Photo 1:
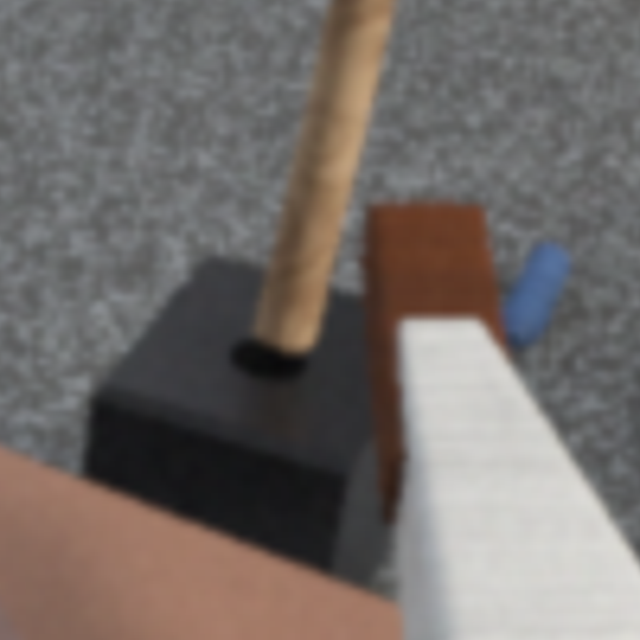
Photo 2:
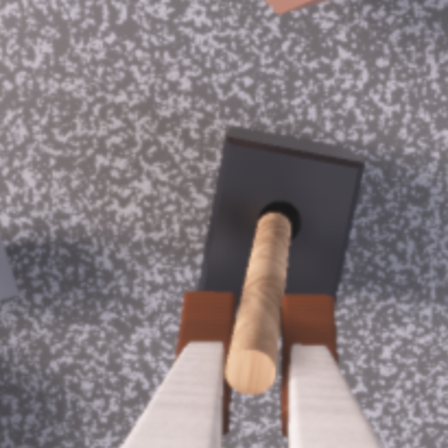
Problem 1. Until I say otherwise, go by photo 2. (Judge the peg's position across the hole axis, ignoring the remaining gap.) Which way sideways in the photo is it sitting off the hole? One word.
left
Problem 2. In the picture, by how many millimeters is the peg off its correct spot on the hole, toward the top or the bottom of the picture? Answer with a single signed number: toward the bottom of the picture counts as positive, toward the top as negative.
+1.0 mm
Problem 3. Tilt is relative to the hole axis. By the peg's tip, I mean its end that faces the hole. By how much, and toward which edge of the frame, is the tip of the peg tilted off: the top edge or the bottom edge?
7° toward the top edge
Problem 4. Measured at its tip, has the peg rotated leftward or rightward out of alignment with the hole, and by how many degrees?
Rightward, 3°
